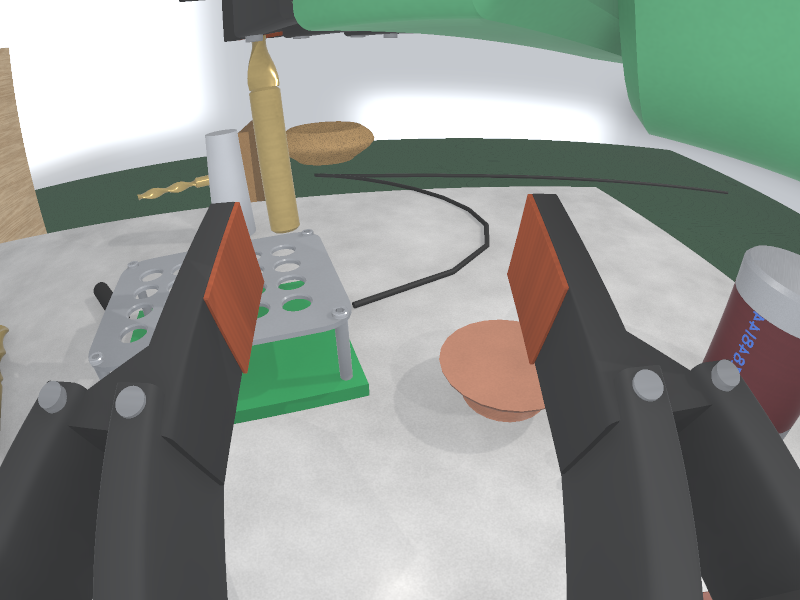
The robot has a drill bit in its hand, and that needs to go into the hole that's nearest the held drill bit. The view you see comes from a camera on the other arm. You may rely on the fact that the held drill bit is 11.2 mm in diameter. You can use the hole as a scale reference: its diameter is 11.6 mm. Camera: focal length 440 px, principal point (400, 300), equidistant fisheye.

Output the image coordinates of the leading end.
(285, 229)
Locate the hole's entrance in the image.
(290, 282)
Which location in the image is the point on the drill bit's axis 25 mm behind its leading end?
(275, 164)
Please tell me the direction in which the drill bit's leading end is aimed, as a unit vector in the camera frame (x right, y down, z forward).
[0.09, 0.90, 0.43]
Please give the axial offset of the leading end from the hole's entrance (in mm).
25.4
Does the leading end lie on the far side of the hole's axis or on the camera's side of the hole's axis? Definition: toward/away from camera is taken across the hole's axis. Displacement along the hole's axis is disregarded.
Camera's side
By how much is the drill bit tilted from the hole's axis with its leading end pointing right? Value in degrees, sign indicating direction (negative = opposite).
+3
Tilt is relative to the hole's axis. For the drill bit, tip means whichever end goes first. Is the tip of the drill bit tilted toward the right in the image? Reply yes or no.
yes
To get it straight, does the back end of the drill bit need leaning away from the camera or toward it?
Toward the camera
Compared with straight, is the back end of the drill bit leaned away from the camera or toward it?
Away from the camera
